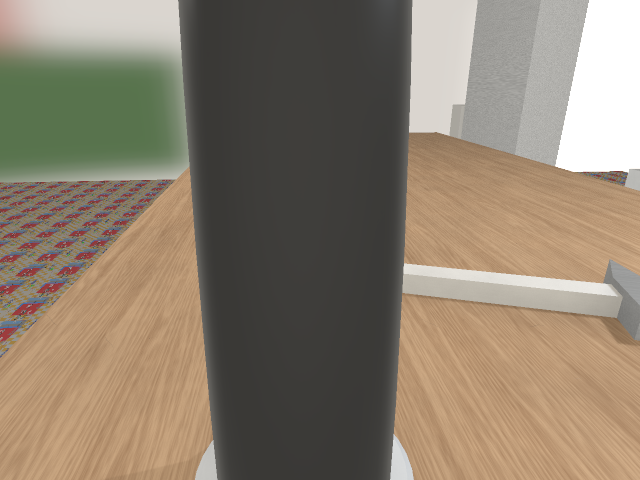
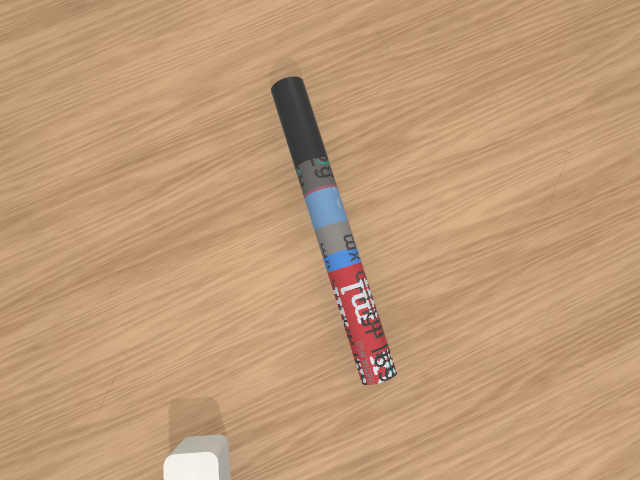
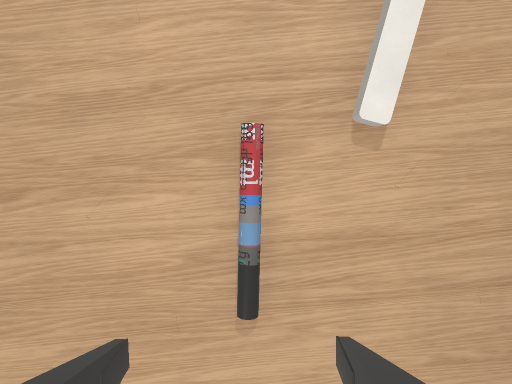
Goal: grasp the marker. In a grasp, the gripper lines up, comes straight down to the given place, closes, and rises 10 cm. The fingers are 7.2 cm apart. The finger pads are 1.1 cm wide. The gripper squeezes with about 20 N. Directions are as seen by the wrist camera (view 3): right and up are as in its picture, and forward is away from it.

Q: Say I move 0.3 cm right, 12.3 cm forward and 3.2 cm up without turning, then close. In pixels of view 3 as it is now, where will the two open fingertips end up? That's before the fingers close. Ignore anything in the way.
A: (195, 226) and (300, 224)

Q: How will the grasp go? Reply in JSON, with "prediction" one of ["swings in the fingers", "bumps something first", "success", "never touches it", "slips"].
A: {"prediction": "never touches it"}

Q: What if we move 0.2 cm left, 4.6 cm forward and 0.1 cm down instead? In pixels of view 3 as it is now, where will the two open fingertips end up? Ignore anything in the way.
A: (158, 311) and (309, 309)

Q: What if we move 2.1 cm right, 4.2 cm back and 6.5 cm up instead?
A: (153, 153) and (465, 148)
